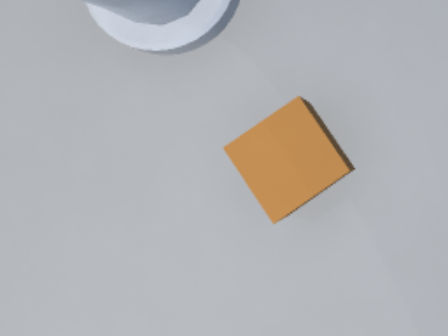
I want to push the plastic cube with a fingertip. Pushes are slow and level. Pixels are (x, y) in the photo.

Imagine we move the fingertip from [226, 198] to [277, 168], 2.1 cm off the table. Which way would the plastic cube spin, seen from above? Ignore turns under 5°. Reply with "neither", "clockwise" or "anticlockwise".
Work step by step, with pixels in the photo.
In the photo, it goes mostly right.
The center of mass is at [293, 158].
The push's line passes through the center of mass.
Pushing right, through the center of mass, slides it with almost no turn.
Answer: neither
